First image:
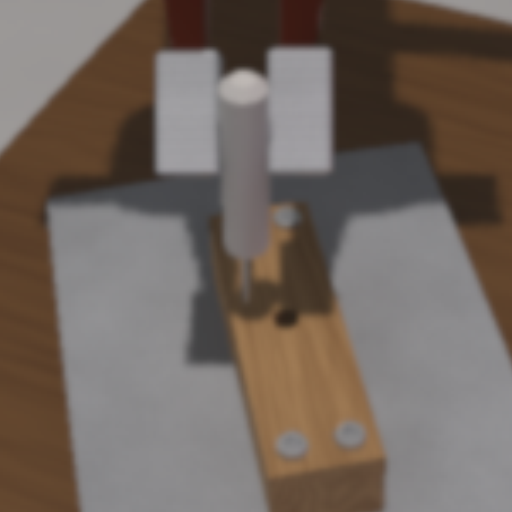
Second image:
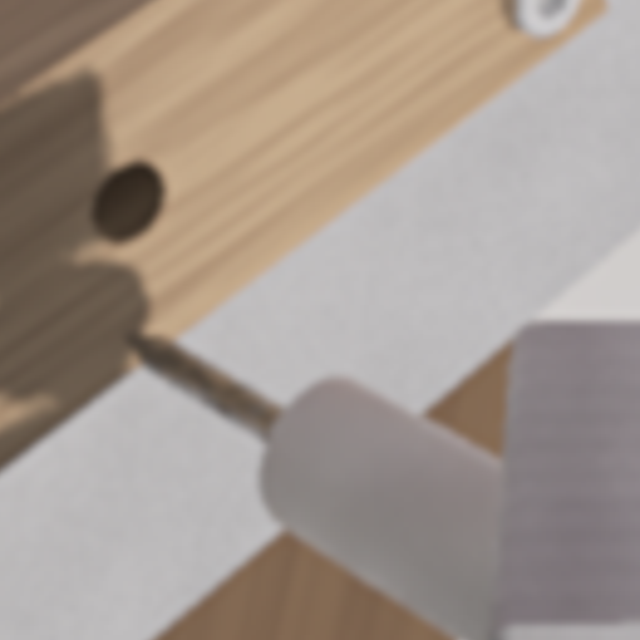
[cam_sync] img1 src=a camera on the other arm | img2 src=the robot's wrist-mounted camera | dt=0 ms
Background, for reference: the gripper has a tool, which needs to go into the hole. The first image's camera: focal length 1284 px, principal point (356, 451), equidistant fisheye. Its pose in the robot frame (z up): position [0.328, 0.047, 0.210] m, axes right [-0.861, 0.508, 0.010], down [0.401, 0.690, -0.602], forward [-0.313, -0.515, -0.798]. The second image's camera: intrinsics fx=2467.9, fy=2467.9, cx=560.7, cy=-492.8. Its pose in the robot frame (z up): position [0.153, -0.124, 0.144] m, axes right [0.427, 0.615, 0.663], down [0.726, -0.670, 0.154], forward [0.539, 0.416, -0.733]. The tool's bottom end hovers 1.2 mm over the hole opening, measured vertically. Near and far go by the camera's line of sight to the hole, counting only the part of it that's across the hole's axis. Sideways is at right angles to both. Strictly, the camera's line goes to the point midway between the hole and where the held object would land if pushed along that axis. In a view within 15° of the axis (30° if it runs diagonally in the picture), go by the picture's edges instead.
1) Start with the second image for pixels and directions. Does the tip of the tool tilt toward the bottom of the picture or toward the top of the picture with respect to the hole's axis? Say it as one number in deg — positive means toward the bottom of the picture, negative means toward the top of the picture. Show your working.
Tip at (125, 334)
30 mm back along its center line: (463, 539)
If it were straight, that would be at (443, 572)
The difference has a component of 38.9 px toward the top of the picture
At about 21.19 px/mm, that's 38.9 / 21.19 = 1.8 mm
Its rear end leans asin(1.8 / 30) = 3° that way, so its tip points toward the bottom of the picture
So: 3
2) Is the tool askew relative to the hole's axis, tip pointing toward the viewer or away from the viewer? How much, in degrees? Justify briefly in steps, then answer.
If it were straight, the tool would be seen about 42° from end-on
It's seen about 42° from end-on
Its rear end leans 42 - 42 = 0°
So: 0°
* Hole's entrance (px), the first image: (286, 318)
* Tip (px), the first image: (248, 307)
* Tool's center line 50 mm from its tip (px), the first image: (244, 114)
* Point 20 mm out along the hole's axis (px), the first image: (282, 245)
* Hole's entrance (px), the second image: (129, 202)
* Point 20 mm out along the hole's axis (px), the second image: (329, 337)
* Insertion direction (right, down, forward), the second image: [-0.66, -0.15, 0.73]
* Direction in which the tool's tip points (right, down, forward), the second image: [-0.70, -0.11, 0.71]
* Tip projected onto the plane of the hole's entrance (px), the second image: (114, 326)
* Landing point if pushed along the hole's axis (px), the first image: (248, 311)
